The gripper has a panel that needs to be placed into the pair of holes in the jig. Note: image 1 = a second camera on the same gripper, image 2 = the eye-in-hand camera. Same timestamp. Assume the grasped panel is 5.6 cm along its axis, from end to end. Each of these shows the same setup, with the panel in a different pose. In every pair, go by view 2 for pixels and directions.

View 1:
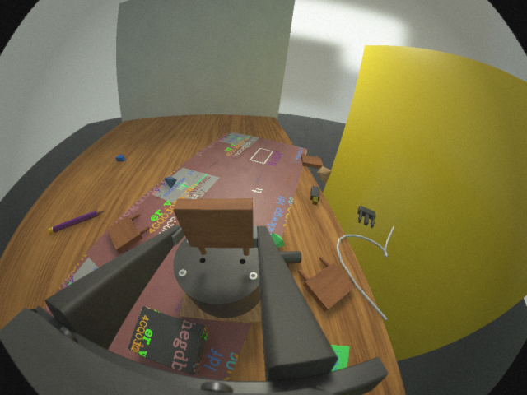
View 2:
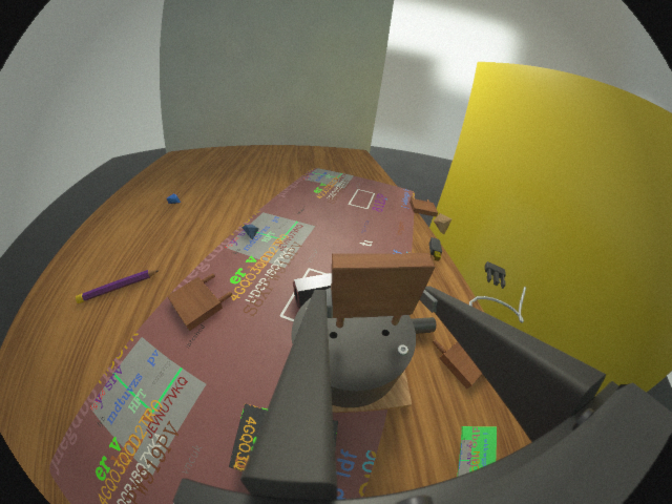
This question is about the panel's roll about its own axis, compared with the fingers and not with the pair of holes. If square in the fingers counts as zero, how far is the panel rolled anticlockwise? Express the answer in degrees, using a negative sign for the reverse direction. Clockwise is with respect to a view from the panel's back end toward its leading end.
0
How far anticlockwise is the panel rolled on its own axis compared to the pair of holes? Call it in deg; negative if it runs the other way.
0
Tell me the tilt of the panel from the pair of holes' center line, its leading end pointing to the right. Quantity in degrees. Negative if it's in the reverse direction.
-1
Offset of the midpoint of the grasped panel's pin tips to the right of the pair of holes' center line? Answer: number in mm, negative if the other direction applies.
+3.4
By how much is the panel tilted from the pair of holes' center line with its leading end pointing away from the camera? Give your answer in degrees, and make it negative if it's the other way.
+4

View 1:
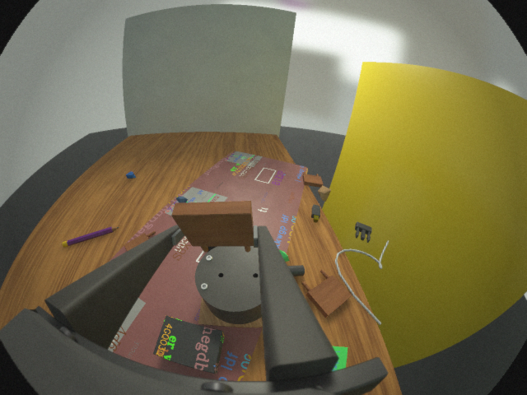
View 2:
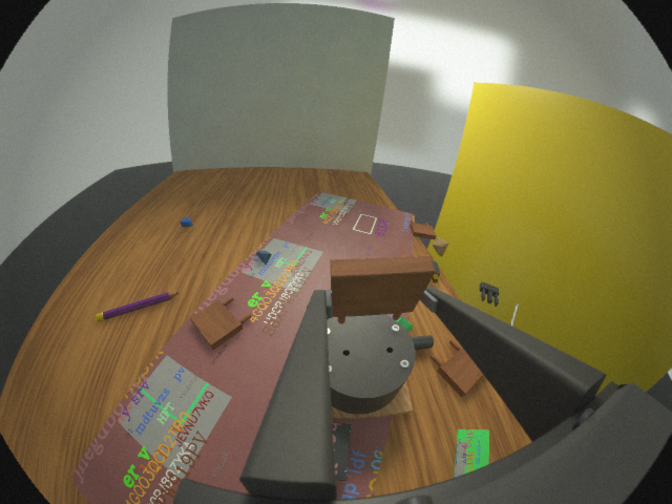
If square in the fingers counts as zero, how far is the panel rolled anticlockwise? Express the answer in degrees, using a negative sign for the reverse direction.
0
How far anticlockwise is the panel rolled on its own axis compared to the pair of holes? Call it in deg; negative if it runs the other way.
0
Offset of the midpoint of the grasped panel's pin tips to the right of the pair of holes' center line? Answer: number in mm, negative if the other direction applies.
-4.7
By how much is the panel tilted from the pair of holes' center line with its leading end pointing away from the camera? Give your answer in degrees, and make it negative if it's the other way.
+14
